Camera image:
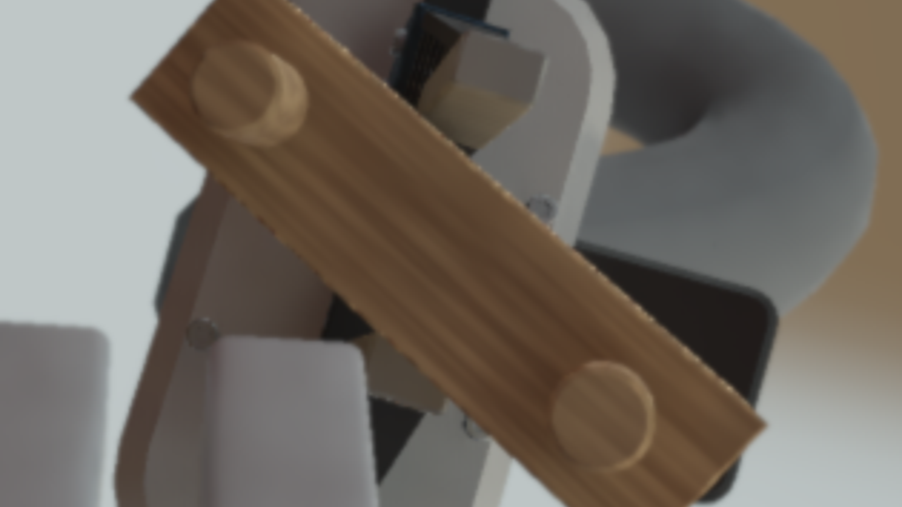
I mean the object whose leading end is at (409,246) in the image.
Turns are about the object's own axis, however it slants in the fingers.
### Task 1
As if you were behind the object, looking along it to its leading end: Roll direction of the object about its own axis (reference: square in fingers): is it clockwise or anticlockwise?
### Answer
anticlockwise
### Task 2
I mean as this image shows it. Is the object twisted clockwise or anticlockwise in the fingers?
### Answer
clockwise
